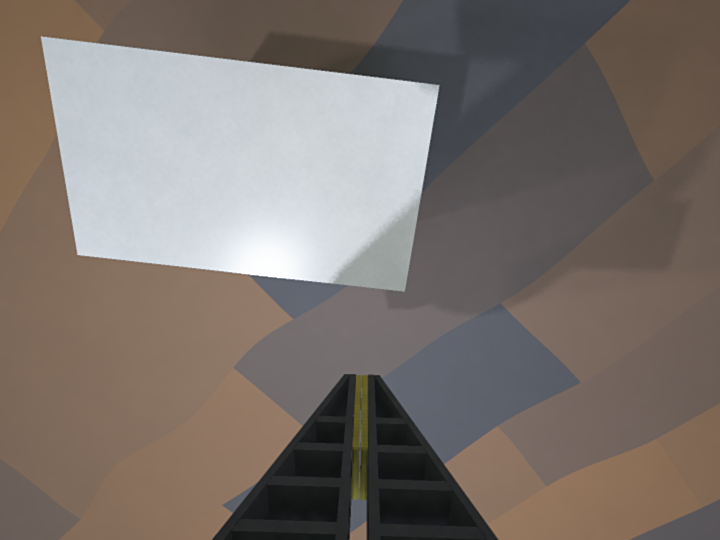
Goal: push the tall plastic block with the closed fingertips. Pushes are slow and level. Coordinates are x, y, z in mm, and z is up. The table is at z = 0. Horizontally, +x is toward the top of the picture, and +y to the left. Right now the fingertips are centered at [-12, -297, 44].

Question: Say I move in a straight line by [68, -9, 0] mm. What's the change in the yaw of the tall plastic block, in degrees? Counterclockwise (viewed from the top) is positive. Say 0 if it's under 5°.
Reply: 49

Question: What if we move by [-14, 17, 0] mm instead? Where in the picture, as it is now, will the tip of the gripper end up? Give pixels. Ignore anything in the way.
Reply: [301, 434]
